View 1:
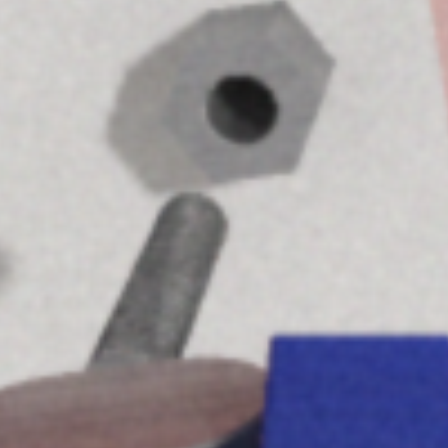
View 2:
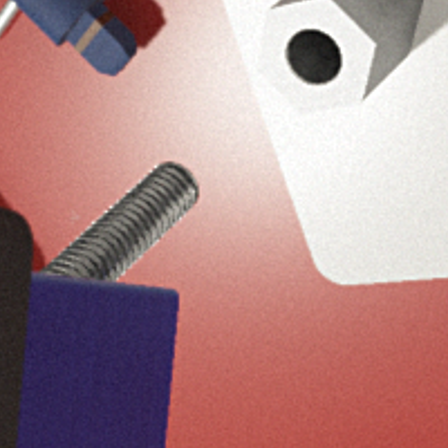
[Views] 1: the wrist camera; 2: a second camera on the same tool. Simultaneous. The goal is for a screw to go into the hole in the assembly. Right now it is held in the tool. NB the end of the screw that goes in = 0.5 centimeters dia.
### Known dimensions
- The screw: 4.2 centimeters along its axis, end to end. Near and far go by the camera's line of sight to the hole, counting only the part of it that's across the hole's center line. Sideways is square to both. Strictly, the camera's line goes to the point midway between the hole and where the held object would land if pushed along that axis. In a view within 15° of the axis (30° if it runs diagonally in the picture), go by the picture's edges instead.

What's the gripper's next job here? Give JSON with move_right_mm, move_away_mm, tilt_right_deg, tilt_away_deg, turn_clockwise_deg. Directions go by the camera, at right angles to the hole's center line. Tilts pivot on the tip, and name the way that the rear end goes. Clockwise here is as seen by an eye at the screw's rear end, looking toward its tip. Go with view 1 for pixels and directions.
{"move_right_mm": 0.0, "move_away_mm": 0.0, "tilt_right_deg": 0, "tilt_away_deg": 0, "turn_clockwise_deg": 0}
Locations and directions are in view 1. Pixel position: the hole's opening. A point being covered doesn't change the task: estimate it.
(241, 110)
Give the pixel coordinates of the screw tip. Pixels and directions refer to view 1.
(193, 224)
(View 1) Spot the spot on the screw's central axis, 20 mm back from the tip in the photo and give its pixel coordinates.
(146, 335)
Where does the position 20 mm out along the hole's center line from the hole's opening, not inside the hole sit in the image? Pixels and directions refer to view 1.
(207, 191)
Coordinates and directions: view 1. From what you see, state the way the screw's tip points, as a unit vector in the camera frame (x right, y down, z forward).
[0.00, -0.35, 0.94]
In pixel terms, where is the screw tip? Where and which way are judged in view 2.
(176, 184)
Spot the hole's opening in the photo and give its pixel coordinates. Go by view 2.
(313, 57)
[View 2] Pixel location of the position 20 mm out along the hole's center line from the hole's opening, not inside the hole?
(215, 148)
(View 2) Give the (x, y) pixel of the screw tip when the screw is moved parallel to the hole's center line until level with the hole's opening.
(313, 57)
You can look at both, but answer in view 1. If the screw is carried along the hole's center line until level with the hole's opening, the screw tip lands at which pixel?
(241, 110)
